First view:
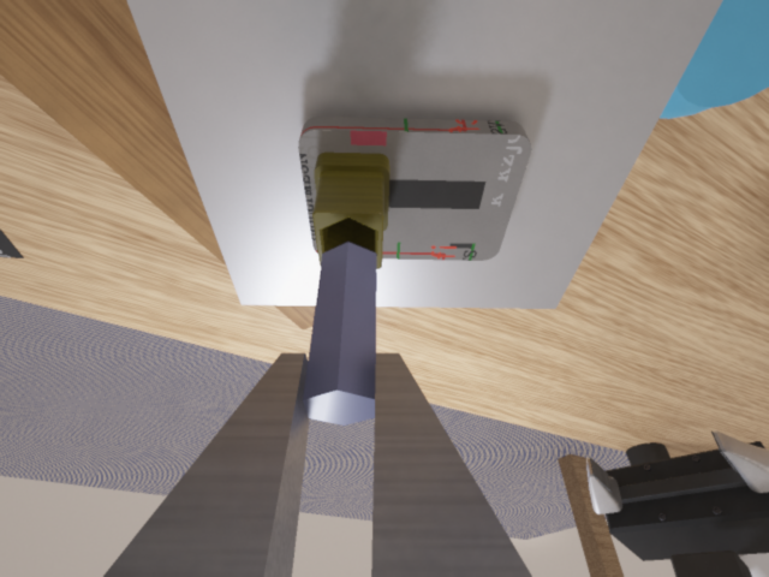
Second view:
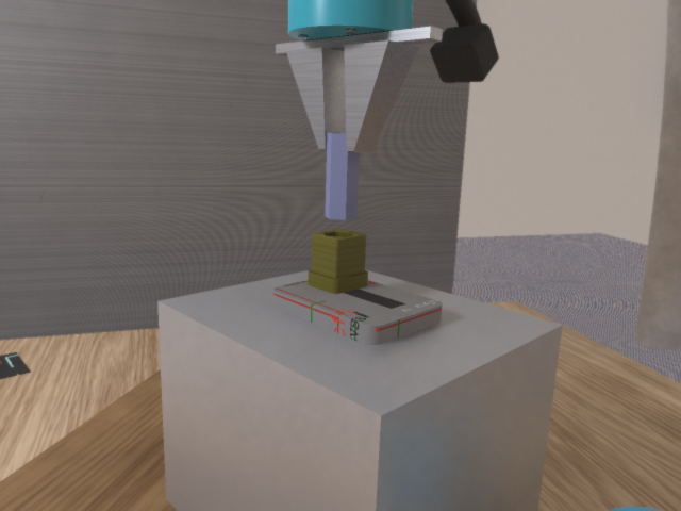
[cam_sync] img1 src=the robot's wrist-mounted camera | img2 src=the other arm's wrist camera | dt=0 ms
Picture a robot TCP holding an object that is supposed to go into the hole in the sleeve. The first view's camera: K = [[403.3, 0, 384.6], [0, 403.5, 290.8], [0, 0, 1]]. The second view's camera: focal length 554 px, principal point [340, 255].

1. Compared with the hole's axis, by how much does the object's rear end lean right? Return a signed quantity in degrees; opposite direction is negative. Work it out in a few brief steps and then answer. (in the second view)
Tip at [340, 217]
30 mm back along its center line: [342, 162]
If it were straight, that would be at [342, 162]
The difference has a component of 0.2 px left
At about 1.84 px/mm, that's 0.2 / 1.84 = 0.1 mm
Its rear end leans asin(0.1 / 30) = 0° that way
Answer: 0
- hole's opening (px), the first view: [349, 243]
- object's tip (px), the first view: [350, 264]
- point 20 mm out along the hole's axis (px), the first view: [345, 290]
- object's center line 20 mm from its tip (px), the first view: [346, 318]
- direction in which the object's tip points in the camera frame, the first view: [-0.01, -0.76, 0.65]
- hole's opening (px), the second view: [339, 233]
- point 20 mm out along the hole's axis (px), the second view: [340, 198]
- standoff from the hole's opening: 9.5 mm
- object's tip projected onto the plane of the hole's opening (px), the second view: [340, 234]
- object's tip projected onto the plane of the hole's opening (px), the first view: [352, 243]

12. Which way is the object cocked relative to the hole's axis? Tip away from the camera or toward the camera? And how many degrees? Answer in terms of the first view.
1° toward

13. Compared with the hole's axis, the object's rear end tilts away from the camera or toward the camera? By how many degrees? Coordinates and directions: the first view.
1° away
